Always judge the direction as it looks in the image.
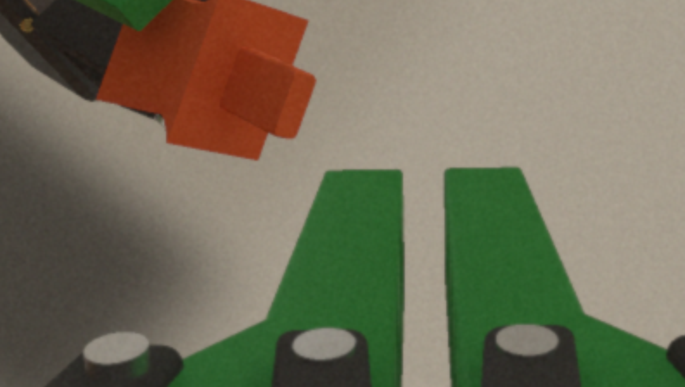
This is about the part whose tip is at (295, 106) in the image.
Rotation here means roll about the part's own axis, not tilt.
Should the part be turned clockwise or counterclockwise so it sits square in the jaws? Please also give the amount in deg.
Clockwise, 29.9°
